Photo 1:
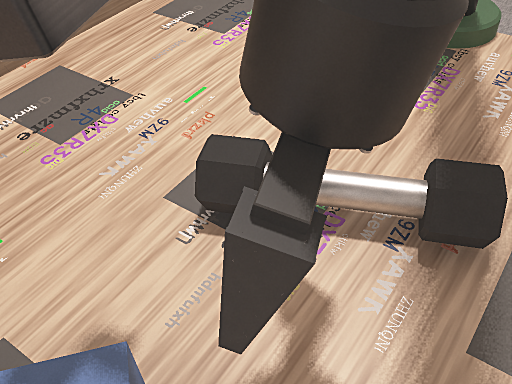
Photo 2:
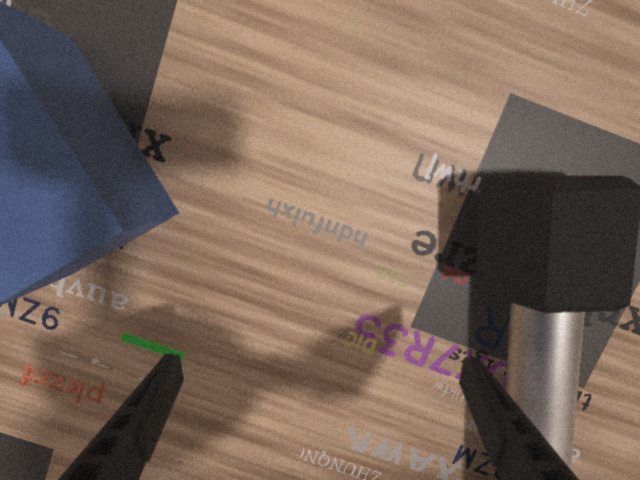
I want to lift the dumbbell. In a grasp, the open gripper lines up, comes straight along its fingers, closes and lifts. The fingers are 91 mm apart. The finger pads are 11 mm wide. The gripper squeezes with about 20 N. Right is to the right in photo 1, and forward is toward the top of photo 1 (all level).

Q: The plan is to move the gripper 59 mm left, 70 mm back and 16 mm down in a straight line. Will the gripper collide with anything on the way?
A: Yes.
